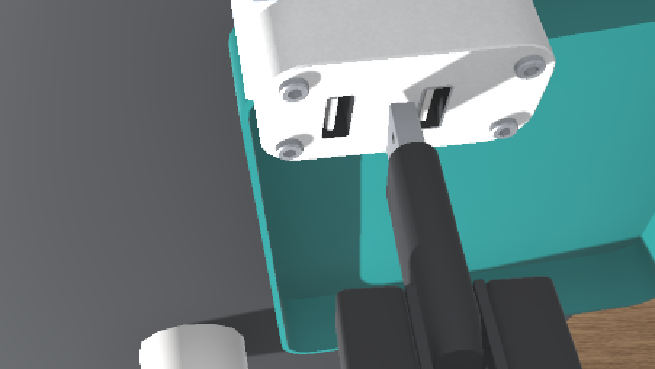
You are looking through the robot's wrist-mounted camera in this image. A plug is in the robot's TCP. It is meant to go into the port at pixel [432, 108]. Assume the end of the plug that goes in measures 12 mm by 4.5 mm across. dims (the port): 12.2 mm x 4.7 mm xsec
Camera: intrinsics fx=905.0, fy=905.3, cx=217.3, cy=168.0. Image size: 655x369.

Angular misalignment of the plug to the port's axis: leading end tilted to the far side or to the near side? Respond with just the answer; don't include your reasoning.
Far side
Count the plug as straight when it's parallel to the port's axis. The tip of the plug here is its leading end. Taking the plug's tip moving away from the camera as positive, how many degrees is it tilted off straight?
12°
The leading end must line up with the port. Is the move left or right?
Right
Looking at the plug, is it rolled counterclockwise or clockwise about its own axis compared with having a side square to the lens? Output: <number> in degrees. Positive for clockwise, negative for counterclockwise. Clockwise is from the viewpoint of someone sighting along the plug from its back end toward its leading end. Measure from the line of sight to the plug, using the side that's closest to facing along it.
+13
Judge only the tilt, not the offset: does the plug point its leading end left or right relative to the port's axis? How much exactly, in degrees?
Right, 1 degree
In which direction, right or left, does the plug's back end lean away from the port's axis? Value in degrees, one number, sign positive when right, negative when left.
-1
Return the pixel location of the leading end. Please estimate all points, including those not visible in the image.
x=400, y=125
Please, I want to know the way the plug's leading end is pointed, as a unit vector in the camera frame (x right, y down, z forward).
[-0.02, -0.72, 0.69]
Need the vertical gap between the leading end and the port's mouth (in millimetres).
2.5 mm
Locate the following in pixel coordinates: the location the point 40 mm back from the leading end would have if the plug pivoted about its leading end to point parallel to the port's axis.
x=454, y=329
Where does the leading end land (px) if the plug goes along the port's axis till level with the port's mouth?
x=397, y=114
